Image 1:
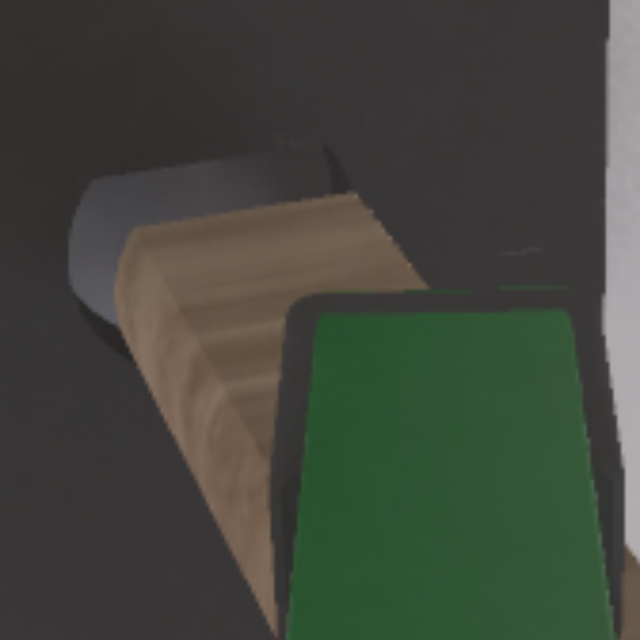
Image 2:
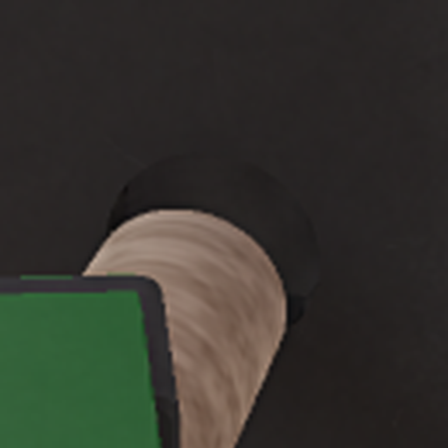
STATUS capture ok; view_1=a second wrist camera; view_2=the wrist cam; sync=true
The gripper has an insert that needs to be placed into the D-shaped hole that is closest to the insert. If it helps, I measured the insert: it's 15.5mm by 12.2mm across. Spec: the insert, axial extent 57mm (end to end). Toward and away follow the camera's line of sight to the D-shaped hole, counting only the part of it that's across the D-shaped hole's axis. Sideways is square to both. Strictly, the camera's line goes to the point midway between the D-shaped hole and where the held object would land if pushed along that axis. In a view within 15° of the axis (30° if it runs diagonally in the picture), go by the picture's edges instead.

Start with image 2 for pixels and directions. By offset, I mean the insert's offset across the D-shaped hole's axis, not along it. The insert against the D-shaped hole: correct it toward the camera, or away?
toward the camera

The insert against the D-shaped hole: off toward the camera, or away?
away
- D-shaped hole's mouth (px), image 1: (216, 245)
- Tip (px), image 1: (250, 280)
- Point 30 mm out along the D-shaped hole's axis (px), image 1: (373, 500)
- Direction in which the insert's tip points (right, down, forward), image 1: [-0.36, -0.44, 0.82]
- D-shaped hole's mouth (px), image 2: (211, 254)
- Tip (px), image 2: (186, 301)
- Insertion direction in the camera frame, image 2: [0.29, -0.46, 0.84]
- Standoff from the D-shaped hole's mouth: 7 mm
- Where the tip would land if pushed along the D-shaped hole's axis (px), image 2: (207, 263)
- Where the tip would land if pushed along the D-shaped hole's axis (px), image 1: (219, 231)
